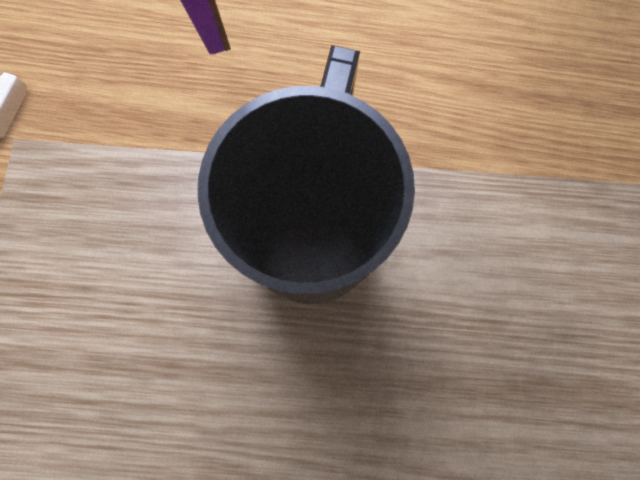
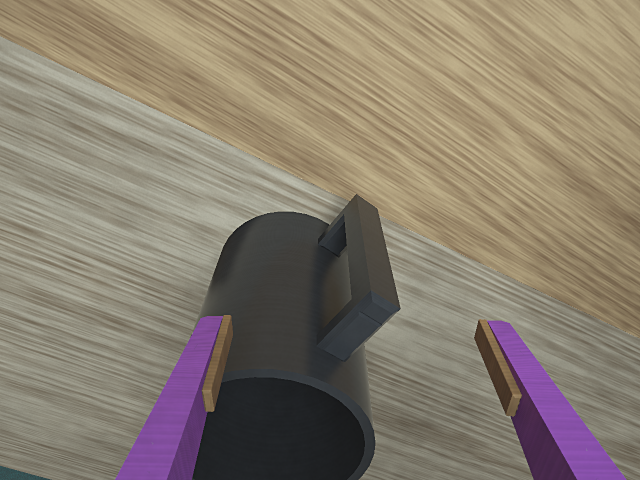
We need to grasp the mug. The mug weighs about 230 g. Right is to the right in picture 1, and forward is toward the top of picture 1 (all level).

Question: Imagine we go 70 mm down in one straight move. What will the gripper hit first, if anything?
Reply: Nothing
